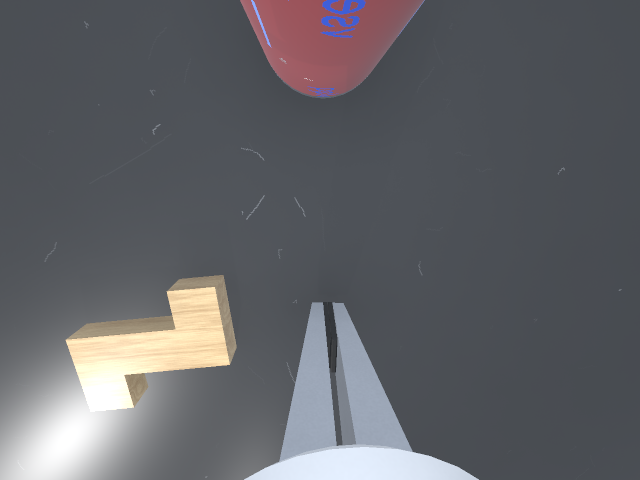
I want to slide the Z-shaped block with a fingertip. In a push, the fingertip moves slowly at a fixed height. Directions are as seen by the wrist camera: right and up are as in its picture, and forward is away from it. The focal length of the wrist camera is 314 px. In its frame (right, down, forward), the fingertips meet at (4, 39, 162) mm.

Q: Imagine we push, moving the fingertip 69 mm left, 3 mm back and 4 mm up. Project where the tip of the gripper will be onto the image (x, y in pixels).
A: (190, 308)

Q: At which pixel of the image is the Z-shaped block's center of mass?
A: (156, 343)

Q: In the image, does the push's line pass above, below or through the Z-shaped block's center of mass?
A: Above it

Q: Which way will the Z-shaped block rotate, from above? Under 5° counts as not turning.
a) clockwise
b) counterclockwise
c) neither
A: b
